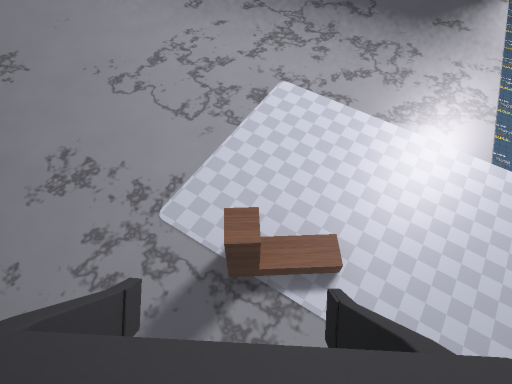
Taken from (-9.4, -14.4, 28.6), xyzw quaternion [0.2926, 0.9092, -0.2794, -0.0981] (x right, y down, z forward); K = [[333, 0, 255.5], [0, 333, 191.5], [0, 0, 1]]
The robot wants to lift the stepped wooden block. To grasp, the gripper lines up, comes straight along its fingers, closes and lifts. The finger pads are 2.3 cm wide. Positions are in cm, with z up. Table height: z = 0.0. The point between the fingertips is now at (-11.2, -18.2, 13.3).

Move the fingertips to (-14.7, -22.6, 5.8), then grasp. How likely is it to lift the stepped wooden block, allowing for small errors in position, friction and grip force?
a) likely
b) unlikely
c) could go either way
c
